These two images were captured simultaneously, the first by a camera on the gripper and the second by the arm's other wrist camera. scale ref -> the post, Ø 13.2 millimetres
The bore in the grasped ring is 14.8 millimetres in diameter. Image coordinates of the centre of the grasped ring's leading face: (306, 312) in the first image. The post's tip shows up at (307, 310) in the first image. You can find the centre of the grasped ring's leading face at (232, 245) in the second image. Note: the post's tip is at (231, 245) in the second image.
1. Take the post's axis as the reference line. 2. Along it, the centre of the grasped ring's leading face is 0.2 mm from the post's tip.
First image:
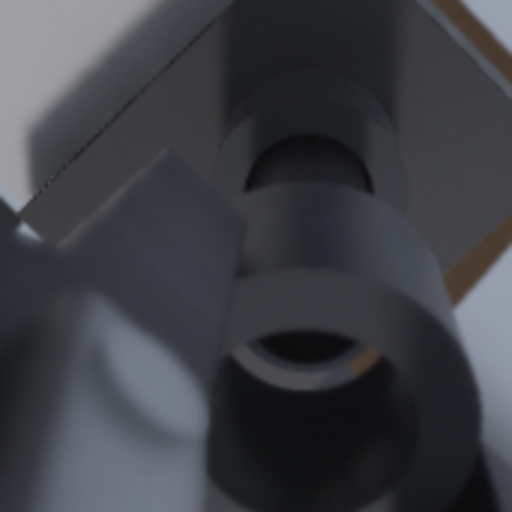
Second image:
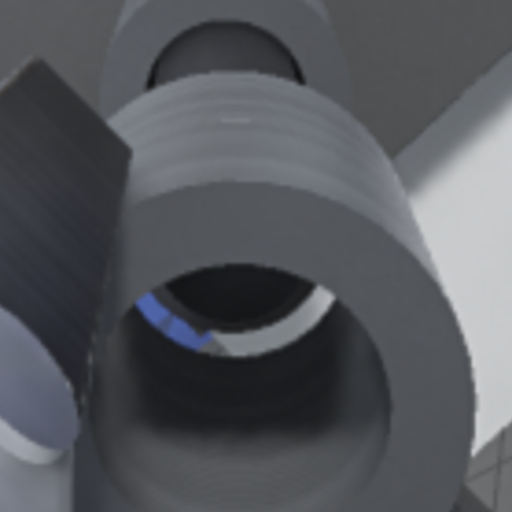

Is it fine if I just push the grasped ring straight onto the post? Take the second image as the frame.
Yes. It's lined up and straight, so slide it straight on.
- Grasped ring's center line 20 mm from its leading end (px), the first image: (304, 428)
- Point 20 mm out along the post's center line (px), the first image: (306, 426)
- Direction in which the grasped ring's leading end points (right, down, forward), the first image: [0.03, -0.10, 0.99]
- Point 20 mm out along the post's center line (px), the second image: (237, 405)
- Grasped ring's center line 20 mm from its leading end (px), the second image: (239, 406)
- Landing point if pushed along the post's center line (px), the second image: (232, 244)
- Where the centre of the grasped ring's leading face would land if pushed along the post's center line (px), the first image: (306, 311)
